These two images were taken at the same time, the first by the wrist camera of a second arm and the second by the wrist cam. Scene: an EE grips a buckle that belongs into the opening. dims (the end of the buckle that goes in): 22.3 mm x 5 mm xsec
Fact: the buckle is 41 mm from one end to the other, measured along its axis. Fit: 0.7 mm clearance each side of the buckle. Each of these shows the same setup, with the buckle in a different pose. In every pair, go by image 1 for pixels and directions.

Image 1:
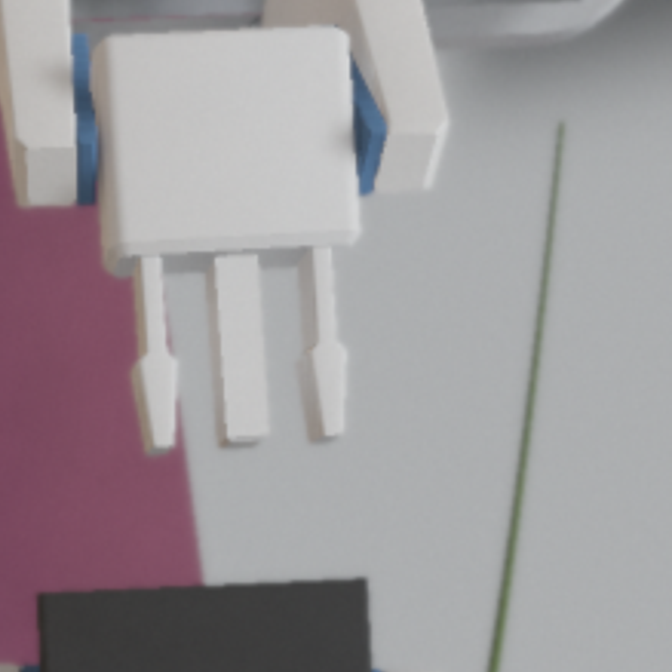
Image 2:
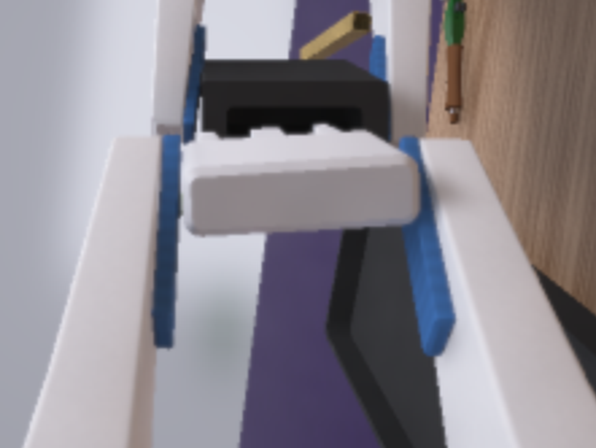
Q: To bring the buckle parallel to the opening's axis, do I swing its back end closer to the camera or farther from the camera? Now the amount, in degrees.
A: 3° farther
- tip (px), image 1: (242, 445)
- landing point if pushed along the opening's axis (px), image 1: (249, 589)

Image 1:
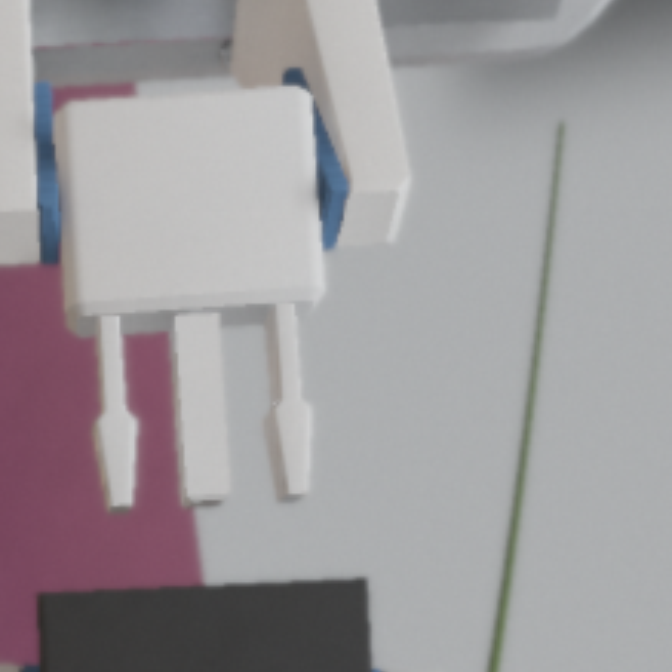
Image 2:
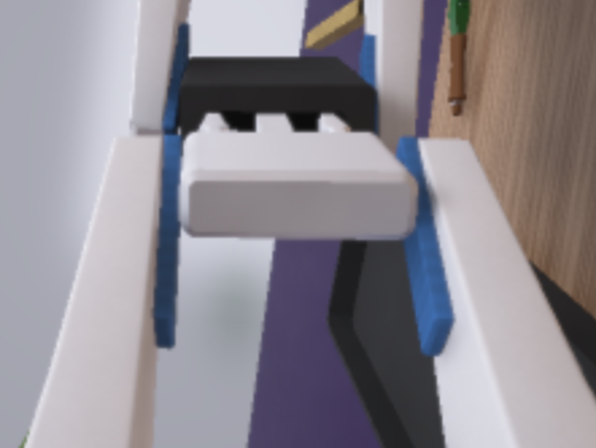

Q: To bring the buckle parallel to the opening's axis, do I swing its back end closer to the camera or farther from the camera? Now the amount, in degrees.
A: 1° closer
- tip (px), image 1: (205, 504)
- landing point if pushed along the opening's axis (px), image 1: (209, 589)
